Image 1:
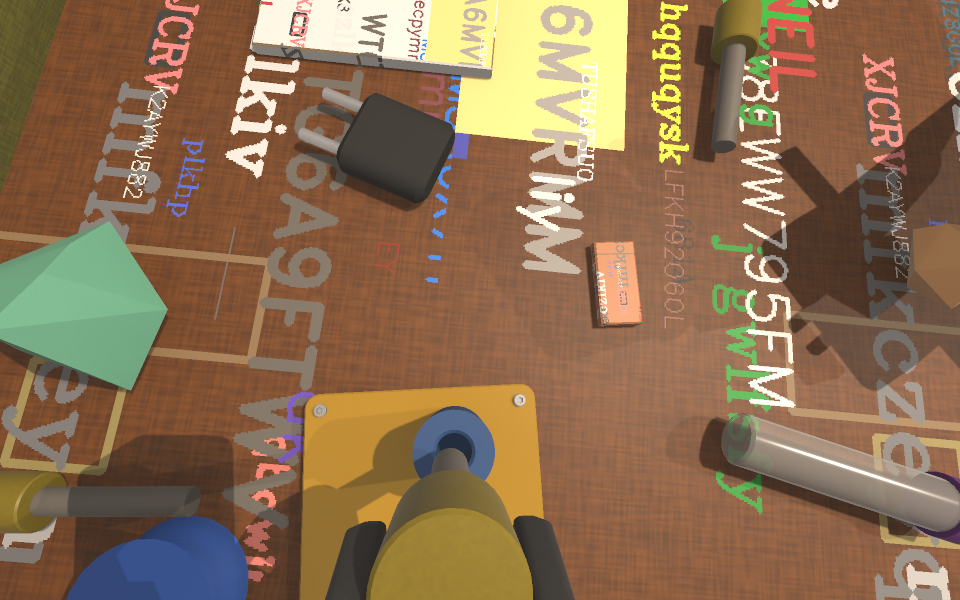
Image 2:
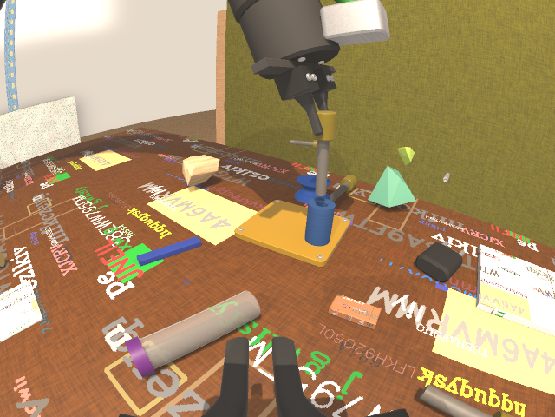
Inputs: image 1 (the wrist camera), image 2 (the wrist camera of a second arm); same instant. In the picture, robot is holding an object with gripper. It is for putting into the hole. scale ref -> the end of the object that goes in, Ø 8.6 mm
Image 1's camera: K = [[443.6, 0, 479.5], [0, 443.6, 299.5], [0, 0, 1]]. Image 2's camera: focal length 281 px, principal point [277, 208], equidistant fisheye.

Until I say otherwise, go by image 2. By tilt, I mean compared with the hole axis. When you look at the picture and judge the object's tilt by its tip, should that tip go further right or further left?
The tip should go further left.
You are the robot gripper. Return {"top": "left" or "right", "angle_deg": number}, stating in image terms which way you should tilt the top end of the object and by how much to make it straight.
{"top": "right", "angle_deg": 2.9}
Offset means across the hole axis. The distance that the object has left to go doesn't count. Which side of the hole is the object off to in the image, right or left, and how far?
Left, 2.0 mm
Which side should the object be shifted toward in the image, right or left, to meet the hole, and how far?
Right, 2.0 mm
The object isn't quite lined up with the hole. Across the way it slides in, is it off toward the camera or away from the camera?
away
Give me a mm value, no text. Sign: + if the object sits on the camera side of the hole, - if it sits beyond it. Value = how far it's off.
-1.6
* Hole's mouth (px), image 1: [453, 452]
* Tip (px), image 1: [450, 466]
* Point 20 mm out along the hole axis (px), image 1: [453, 464]
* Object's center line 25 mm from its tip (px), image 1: [450, 494]
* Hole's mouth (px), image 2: [321, 203]
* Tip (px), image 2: [320, 194]
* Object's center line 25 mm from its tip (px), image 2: [322, 163]
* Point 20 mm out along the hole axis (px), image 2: [324, 180]
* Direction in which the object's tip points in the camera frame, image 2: [0.01, 0.89, 0.45]
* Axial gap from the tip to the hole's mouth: 7.3 mm
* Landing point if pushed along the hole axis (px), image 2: [319, 202]
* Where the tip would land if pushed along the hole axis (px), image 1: [450, 461]
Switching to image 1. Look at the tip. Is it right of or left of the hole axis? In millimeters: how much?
0.8 mm left
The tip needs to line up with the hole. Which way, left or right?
Right
